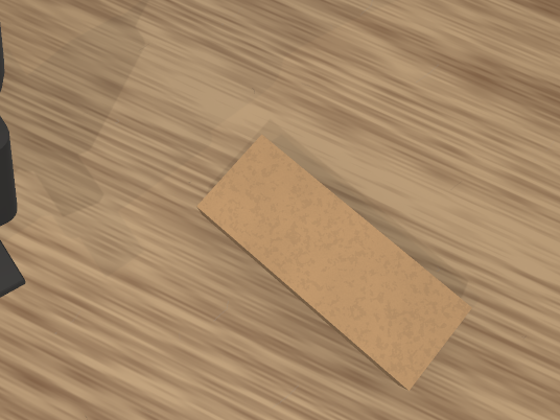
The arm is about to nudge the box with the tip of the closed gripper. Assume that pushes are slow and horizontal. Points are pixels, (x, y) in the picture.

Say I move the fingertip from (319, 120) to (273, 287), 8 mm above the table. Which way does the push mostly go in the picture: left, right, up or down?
down

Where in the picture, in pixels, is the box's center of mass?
(329, 258)

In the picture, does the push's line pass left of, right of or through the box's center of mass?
Left of it

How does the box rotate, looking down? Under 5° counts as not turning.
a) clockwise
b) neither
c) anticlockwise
c
